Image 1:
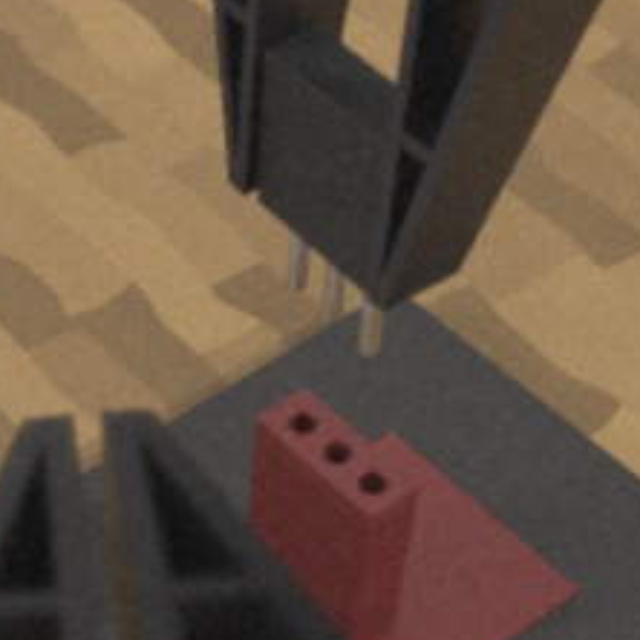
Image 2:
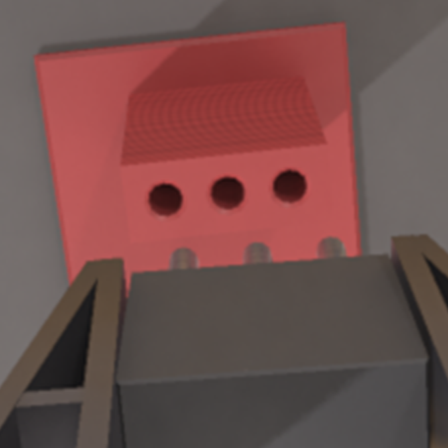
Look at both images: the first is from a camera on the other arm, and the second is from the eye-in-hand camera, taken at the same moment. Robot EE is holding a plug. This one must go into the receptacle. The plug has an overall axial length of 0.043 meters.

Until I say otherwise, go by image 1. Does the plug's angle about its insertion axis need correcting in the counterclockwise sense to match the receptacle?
Yes.
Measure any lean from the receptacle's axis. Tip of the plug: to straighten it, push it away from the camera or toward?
Toward
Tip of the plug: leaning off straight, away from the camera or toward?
Away
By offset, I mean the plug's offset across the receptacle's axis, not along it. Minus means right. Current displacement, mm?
3.2 mm
